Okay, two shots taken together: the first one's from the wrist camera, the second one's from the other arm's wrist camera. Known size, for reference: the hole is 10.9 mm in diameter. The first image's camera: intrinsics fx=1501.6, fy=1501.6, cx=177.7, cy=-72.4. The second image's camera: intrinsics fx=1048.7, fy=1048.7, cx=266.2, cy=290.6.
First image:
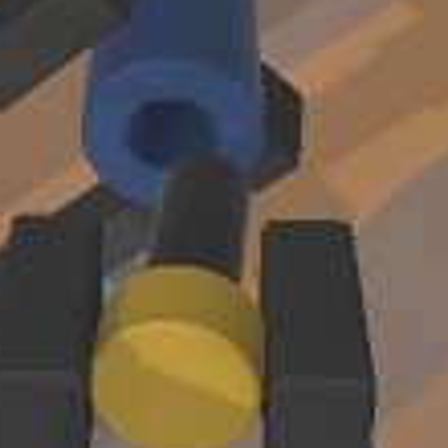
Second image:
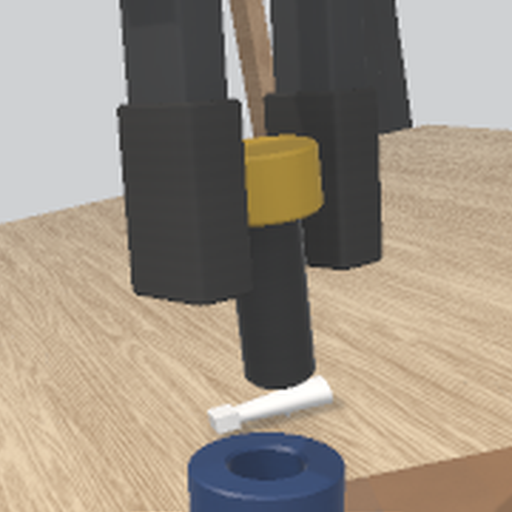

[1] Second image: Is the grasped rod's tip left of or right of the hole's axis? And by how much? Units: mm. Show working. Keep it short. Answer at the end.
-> Tip at (280, 379), hole at (266, 461)
Gap along the axis ≈ 10.9 mm
Pushed straight in, it lands at (280, 450)
Its miss has a component of 13.9 px right
Scale that way ≈ 7.0 px/mm
Offset = 13.9 / 7.0 = 2.0 mm
Answer: right, 2.0 mm
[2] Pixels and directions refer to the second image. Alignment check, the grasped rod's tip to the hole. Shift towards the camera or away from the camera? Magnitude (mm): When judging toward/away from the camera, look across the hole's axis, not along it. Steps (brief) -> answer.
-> The second image: tip at (280, 379), hole at (266, 461)
The first image: tip at (207, 185), hole at (171, 136)
Let g be the gap along the axis, d the offset away from the second image's camera, and s the offset to the right in the second image
s ≈ 2.0 mm
In the second image it looks 11.6 mm out along the axis: 0.91 g + 0.41 d = 11.6
In the first image it looks 5.3 mm out along the axis: 0.6 g - 0.58 d + 0.56 s = 5.3
Solving: g = 10.9 mm, d = 4.1 mm
Answer: towards, 4.1 mm
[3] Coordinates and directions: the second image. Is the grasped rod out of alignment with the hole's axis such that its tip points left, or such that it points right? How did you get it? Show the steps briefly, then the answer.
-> Tip at (280, 379)
30 mm back along its center line: (258, 171)
If it were straight, that would be at (281, 168)
The difference has a component of 23.5 px left
At about 7.46 px/mm, that's 23.5 / 7.46 = 3.2 mm
Its back end leans asin(3.2 / 30) = 6° that way, so its tip points right
Answer: right
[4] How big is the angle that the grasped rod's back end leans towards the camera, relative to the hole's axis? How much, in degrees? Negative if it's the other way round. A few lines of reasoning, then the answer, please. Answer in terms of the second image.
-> If it were straight, the grasped rod would be seen about 70° from end-on
It's seen about 68° from end-on
Its back end leans 70 - 68 = 2° towards the camera, so its tip points away from the camera
Answer: 2
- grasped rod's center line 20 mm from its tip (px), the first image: (188, 300)
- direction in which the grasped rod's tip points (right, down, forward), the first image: [0.11, -0.43, 0.89]
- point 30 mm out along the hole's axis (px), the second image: (266, 254)
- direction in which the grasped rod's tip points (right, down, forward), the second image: [0.11, 0.95, 0.29]
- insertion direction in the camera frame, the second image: [0.00, 0.97, 0.26]
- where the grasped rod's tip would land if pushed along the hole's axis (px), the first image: (207, 127)
